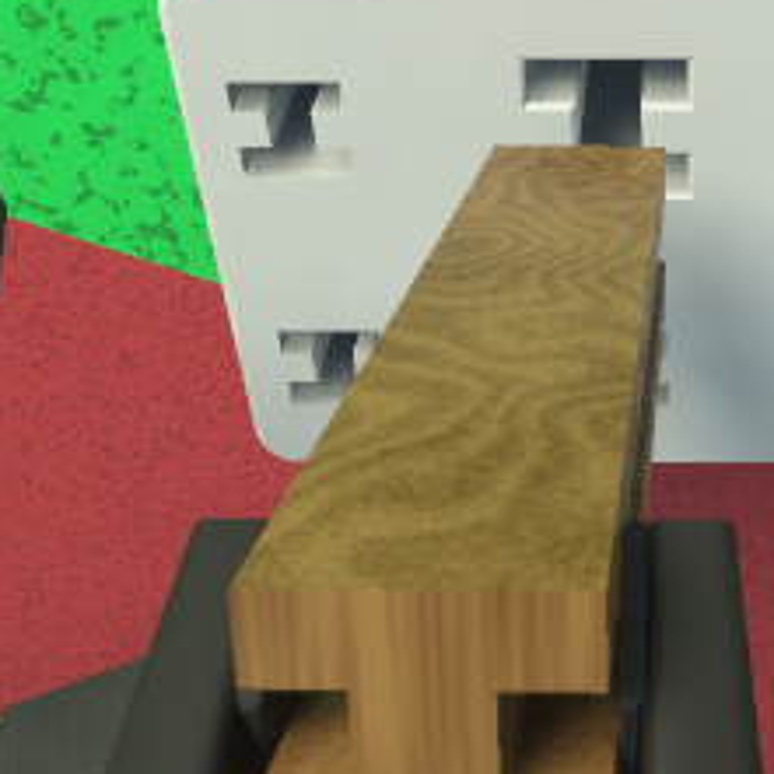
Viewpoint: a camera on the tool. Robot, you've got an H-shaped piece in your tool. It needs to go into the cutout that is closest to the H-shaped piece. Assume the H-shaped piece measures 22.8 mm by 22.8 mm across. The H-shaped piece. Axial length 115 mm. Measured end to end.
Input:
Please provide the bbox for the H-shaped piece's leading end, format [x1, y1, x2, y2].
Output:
[496, 145, 665, 307]
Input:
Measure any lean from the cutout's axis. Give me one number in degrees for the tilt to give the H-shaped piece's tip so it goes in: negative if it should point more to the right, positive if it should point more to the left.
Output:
+3°
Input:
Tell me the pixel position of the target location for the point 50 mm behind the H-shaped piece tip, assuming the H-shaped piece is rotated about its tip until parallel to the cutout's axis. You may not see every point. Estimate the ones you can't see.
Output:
[551, 502]
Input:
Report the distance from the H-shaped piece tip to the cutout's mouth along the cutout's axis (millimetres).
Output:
20 mm
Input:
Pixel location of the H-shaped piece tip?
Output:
[581, 227]
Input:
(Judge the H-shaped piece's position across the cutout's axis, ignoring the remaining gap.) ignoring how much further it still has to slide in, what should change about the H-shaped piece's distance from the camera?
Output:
make it closer
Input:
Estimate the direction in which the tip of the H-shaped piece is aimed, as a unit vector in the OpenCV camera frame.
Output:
[0.01, -0.27, 0.96]
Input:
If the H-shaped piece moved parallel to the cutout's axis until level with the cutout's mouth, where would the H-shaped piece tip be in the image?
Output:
[590, 146]
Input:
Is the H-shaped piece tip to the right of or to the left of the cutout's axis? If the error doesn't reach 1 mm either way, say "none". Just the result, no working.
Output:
Left
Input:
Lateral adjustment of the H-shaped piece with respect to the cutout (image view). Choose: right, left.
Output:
Right
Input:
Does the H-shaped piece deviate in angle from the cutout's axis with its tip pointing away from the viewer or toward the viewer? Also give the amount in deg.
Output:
Away, 20°
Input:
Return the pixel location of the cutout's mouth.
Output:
[609, 131]
